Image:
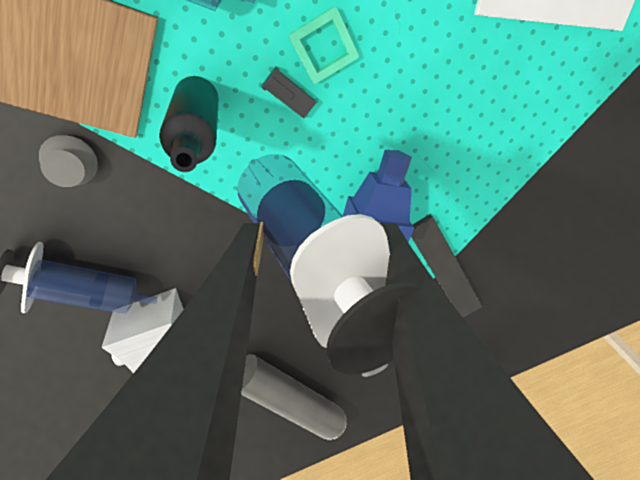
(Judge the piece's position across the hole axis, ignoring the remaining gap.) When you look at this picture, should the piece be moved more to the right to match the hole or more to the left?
left
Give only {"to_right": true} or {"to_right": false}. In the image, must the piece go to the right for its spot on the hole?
{"to_right": false}
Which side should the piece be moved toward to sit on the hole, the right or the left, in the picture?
left
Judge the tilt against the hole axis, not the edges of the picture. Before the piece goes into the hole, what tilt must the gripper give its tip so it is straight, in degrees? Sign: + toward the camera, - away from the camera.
-3°
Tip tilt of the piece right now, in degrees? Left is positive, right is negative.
+17°
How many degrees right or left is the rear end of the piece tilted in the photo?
17° right.
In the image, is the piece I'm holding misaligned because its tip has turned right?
No
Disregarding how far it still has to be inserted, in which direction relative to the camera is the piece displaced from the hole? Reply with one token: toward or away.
toward
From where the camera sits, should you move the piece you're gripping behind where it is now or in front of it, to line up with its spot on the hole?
Behind
